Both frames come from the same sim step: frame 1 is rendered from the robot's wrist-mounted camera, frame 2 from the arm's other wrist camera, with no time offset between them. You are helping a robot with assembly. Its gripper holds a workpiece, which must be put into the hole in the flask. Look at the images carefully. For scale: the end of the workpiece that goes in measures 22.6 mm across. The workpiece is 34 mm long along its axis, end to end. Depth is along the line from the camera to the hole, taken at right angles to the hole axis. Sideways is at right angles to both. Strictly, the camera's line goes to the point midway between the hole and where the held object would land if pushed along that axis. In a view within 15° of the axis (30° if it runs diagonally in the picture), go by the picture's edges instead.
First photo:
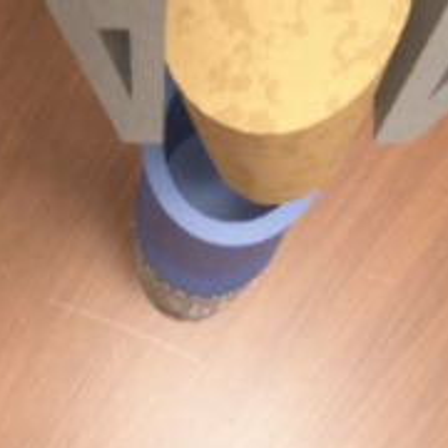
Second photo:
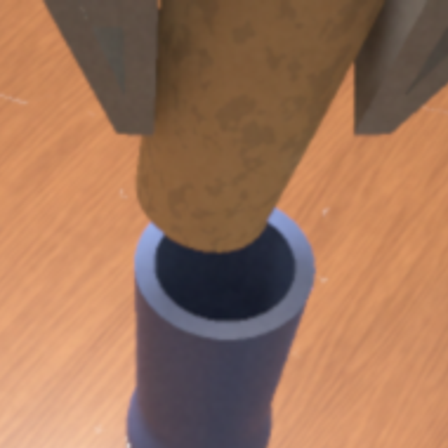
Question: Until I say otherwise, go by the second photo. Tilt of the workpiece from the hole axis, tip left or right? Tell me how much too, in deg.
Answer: Left, 10 degrees

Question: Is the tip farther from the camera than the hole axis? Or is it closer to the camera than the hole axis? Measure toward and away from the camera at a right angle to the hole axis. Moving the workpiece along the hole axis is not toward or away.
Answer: Farther

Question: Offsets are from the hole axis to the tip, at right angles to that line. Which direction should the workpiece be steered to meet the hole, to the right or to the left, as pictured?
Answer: It should be steered to the right.

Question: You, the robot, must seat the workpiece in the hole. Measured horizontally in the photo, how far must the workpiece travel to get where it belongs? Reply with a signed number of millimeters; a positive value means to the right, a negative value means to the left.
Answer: +4.7 mm
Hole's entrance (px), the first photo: [237, 139]
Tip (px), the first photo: [280, 122]
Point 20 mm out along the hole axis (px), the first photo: [256, 87]
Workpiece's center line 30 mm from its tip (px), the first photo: [280, 9]
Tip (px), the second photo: [203, 195]
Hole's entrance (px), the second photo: [224, 263]
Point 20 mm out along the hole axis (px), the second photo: [243, 151]
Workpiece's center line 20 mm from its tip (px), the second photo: [248, 54]
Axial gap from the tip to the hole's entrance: 11.9 mm
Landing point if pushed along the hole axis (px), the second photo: [196, 256]
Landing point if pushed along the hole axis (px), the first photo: [266, 149]
